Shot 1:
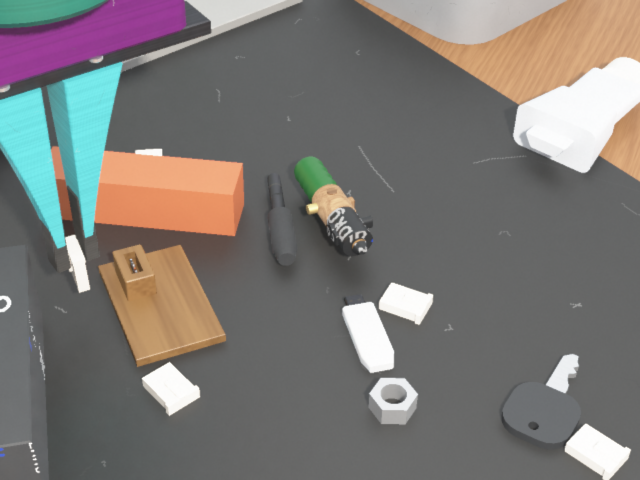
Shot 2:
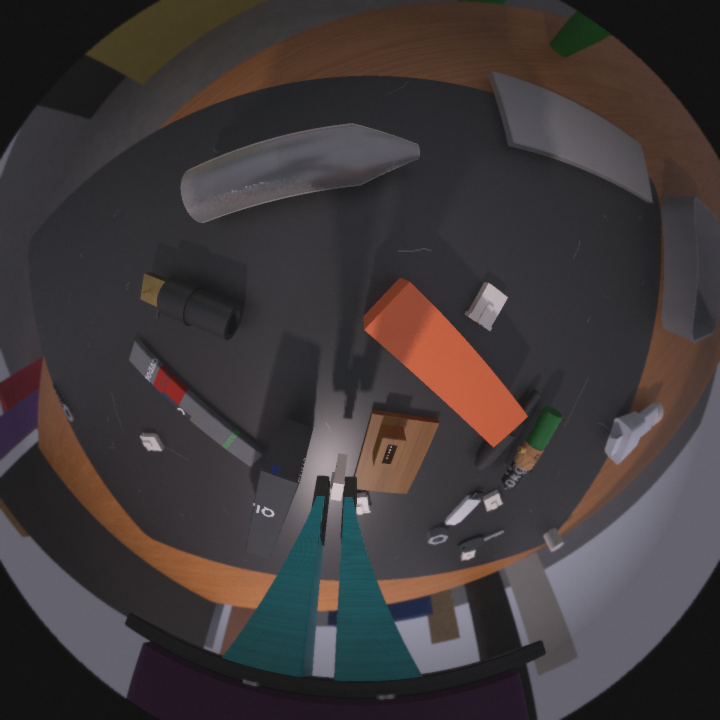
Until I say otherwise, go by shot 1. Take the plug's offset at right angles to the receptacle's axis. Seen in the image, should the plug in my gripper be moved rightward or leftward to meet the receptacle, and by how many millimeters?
Rightward, 22 mm

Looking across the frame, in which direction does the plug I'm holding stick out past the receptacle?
To the left.

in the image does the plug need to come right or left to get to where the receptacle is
right

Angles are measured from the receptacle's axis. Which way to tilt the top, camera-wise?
Away from the camera.

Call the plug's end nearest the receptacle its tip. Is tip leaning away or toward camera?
away

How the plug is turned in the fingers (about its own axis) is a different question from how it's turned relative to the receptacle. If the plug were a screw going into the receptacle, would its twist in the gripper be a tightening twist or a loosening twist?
It would be a tightening twist of 10 degrees.

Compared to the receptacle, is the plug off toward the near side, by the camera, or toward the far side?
Toward the near side, 10 mm.

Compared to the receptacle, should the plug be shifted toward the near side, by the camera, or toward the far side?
Toward the far side, 10 mm.
